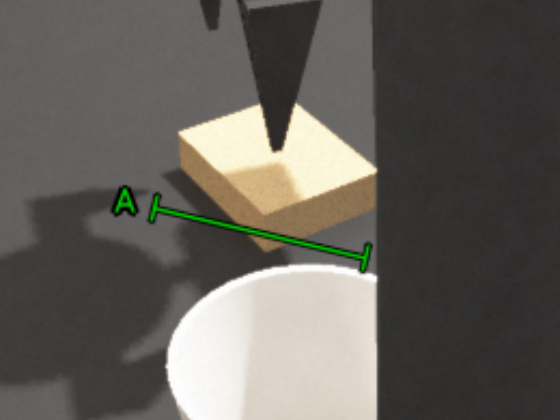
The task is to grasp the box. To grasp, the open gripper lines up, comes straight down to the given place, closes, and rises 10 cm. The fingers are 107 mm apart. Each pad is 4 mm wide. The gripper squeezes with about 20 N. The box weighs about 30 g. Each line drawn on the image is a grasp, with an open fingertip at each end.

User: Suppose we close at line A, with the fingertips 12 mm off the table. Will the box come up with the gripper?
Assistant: No.
